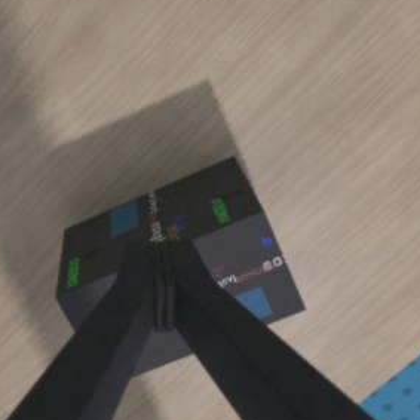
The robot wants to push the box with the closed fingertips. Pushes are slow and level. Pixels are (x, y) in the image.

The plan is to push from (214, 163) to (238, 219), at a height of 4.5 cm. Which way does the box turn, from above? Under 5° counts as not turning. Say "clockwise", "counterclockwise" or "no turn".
clockwise

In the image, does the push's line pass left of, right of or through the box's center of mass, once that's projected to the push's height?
Right of it

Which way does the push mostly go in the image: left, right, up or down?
down
